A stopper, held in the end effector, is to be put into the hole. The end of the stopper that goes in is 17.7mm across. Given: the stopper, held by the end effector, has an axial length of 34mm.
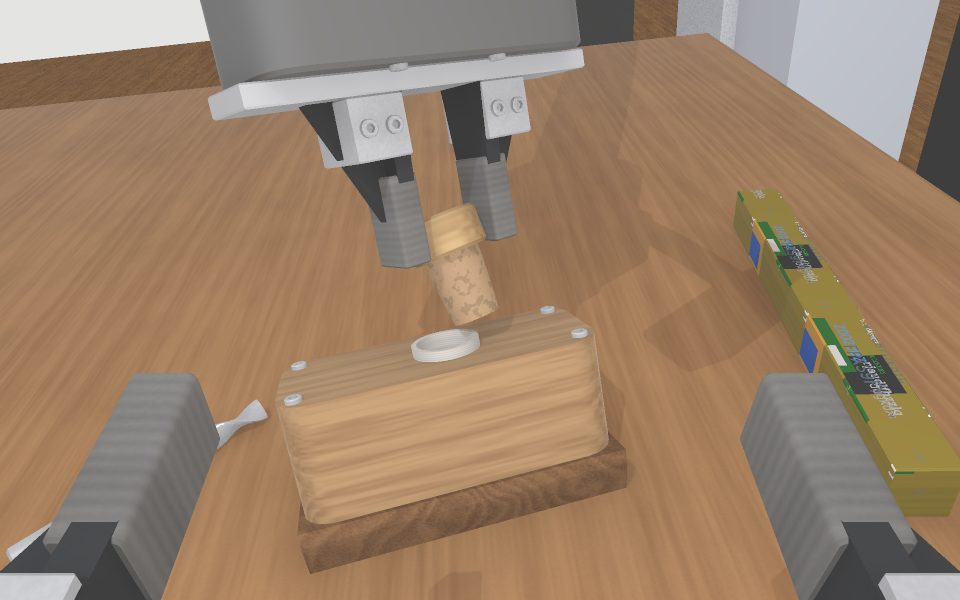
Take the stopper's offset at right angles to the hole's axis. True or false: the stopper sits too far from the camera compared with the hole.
True
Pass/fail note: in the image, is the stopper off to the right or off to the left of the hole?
Off to the right
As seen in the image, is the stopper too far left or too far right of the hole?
Too far right
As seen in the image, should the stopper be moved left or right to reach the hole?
Left
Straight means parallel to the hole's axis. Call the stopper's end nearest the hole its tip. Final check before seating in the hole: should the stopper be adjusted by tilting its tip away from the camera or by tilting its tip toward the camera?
It should be adjusted by tilting its tip 10° away from the camera.
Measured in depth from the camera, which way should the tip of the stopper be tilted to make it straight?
Away from the camera
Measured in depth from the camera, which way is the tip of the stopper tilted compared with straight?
Toward the camera
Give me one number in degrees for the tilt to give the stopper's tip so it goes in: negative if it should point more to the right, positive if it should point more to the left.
+12°
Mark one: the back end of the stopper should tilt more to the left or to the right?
right
